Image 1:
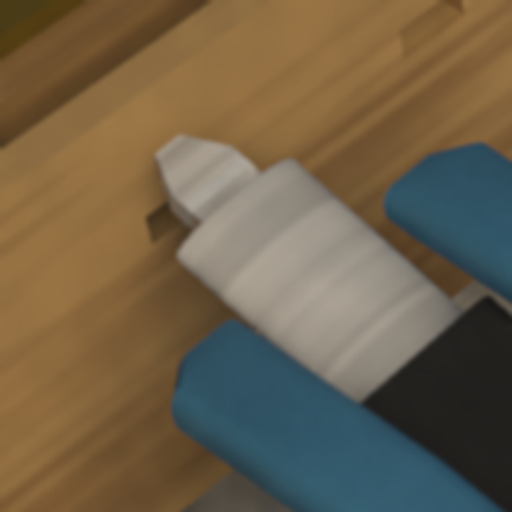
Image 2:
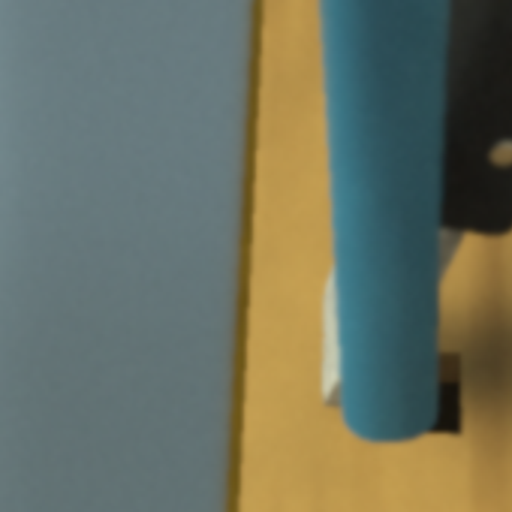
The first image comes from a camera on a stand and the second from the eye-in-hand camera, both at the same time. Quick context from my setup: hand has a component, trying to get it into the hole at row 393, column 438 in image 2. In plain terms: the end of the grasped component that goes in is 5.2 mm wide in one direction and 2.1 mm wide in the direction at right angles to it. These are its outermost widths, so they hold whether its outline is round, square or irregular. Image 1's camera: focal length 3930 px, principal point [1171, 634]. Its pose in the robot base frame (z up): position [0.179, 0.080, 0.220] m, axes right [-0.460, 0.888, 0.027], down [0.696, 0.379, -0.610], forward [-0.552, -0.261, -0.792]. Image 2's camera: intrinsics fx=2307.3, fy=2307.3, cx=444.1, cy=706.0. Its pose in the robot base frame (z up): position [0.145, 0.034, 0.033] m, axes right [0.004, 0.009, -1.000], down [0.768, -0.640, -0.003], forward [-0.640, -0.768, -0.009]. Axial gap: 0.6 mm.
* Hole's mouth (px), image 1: [181, 206]
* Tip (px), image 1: [167, 147]
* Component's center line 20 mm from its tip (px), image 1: [394, 350]
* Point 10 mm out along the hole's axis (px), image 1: [287, 279]
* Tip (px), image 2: [330, 391]
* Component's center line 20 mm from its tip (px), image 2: [441, 154]
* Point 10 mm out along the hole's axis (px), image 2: [440, 281]
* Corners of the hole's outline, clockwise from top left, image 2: [416, 352], [461, 352], [461, 434], [416, 434]
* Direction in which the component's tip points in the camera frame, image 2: [-0.31, 0.47, 0.82]
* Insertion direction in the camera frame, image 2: [-0.01, 0.47, 0.88]
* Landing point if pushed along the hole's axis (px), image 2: [330, 397]
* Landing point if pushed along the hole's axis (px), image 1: [160, 143]
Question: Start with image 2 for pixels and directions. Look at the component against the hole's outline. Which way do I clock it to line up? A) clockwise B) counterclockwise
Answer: A
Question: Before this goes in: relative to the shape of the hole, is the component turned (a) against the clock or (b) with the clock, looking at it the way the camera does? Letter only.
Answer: a
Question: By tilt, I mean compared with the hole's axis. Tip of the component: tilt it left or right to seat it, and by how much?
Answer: Right by 18°
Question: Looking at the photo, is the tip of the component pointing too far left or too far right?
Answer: It's pointing too far left.
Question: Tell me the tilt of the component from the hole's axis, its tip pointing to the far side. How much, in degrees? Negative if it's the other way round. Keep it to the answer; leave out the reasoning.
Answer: -1
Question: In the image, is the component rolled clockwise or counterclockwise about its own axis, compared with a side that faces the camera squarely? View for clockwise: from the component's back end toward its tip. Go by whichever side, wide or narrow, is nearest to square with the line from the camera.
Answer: Counterclockwise
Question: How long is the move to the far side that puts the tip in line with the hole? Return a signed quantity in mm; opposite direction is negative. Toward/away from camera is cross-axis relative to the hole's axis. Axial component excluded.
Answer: 0
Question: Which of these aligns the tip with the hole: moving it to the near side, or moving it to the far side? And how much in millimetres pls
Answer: 0 mm
